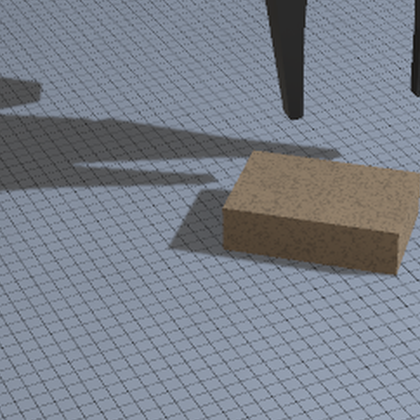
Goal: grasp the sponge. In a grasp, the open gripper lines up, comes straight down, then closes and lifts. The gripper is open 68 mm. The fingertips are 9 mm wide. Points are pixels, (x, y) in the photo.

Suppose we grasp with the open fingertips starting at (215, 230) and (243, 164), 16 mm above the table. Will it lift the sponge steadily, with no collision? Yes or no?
No
